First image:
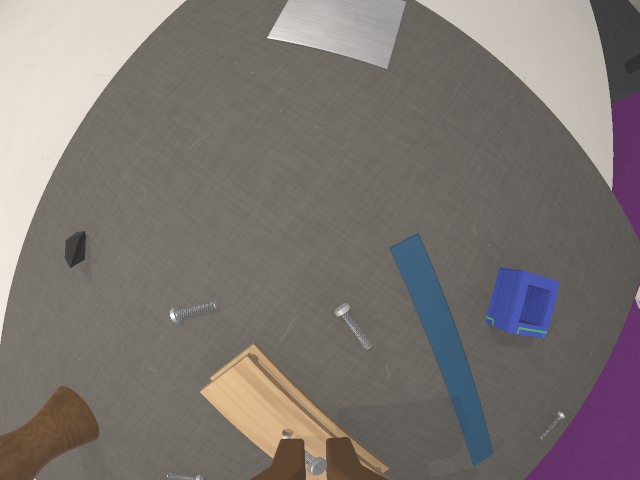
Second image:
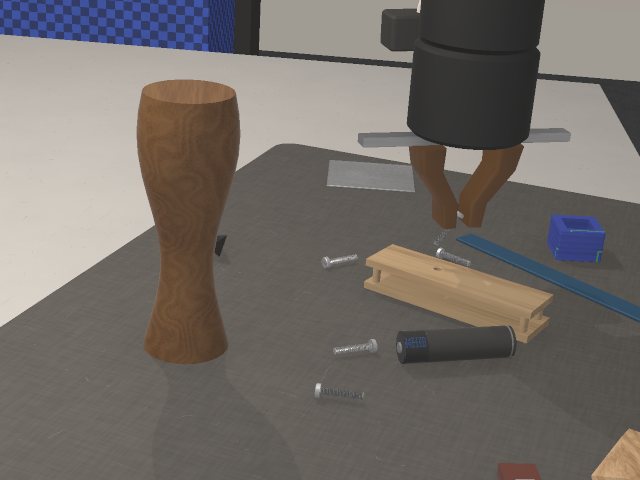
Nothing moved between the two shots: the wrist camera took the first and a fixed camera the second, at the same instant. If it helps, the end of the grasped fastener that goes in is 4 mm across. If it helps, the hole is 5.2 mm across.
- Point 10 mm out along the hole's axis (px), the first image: [286, 446]
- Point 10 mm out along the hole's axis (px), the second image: [439, 254]
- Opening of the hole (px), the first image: [288, 433]

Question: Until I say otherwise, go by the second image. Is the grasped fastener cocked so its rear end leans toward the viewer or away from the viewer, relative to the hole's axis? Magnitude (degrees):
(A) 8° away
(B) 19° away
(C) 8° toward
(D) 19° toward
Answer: B

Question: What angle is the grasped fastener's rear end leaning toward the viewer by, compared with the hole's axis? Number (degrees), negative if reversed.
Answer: -19
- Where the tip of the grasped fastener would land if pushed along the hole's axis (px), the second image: [433, 263]
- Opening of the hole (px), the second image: [438, 268]
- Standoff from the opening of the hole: 13 mm
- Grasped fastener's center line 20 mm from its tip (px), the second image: [454, 218]

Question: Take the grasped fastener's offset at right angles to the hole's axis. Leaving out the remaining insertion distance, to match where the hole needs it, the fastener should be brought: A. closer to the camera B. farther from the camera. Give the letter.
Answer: A

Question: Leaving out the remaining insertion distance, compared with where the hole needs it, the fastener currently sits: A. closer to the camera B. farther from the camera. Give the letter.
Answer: B
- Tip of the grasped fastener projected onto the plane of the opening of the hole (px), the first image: [287, 421]
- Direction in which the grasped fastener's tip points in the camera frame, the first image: [-0.59, 0.07, 0.81]
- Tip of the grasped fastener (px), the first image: [285, 438]
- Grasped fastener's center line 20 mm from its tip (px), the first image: [312, 461]
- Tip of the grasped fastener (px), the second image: [436, 244]

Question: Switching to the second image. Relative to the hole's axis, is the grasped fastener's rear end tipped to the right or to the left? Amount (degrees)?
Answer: Right, 29°

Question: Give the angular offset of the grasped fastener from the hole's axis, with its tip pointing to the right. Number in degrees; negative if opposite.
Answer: -29
